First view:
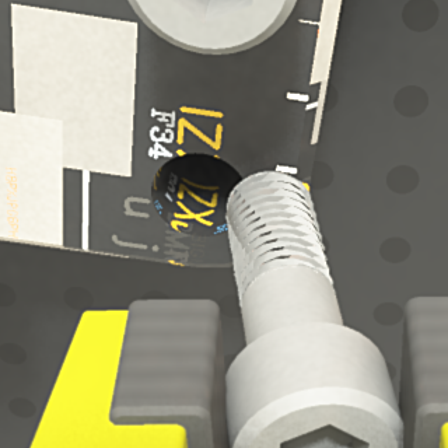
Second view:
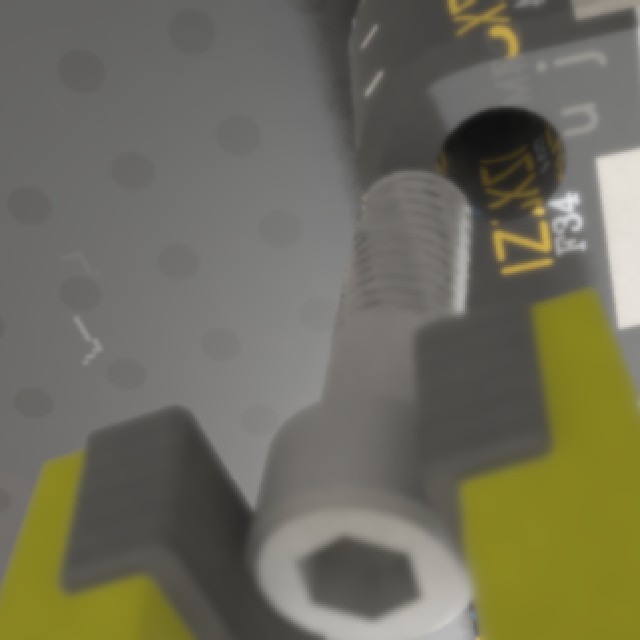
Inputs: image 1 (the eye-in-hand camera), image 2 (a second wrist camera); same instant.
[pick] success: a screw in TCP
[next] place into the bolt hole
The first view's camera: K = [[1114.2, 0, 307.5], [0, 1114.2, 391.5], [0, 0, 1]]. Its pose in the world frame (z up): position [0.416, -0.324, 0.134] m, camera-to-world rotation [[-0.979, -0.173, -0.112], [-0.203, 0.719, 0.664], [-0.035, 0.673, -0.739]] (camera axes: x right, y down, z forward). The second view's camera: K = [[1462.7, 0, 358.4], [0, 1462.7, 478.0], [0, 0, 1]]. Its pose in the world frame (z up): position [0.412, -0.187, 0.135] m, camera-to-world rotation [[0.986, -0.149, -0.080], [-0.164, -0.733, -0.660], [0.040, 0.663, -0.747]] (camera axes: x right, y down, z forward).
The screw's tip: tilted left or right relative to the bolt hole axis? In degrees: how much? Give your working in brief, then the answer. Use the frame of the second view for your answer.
Tip at (415, 216)
30 mm back along its center line: (377, 462)
If it were straight, that would be at (444, 442)
The difference has a component of 70.9 px left
At about 14.05 px/mm, that's 70.9 / 14.05 = 5.0 mm
Its rear end leans asin(5.0 / 30) = 10° that way, so its tip points right
Answer: Right, 10 deg
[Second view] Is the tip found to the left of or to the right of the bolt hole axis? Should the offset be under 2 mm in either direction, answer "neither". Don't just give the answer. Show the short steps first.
Tip at (415, 216), bolt hole at (501, 165)
Gap along the axis ≈ 2.6 mm
Pushed straight in, it lands at (413, 201)
Its miss has a component of 92.4 px left
Scale that way ≈ 11.62 px/mm
Offset = 92.4 / 11.62 = 8.0 mm
Answer: Left
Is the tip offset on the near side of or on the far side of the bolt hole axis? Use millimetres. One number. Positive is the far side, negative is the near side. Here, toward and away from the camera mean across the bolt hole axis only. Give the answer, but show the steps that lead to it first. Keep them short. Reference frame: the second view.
The second view: tip at (415, 216), bolt hole at (501, 165)
The first view: tip at (268, 207), bolt hole at (199, 196)
Let g be the gap along the axis, d the offset away from the second view's camera, and s the offset to the right in the second view
s ≈ -8.0 mm
In the second view it looks 2.4 mm out along the axis: 0.51 g + 0.86 d + 0.05 s = 2.4
In the first view it looks -0.4 mm out along the axis: 0.55 g - 0.84 d + 0.05 s = -0.4
Solving: g = 2.6 mm, d = 1.7 mm
Answer: 1.7
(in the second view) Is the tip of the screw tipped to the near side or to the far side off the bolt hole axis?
Near side
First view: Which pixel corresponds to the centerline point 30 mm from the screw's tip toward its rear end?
(304, 378)
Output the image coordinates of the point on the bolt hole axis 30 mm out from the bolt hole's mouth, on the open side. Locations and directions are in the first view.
(166, 365)
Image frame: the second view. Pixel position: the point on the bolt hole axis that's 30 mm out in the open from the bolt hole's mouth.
(548, 380)
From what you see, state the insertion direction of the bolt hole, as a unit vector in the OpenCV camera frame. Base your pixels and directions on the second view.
[-0.04, -0.66, 0.75]
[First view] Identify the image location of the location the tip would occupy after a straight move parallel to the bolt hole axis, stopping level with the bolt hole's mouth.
(269, 194)
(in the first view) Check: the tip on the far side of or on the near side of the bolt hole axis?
Near side
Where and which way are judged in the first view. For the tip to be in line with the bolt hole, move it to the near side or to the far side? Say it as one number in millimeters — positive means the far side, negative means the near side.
1.8
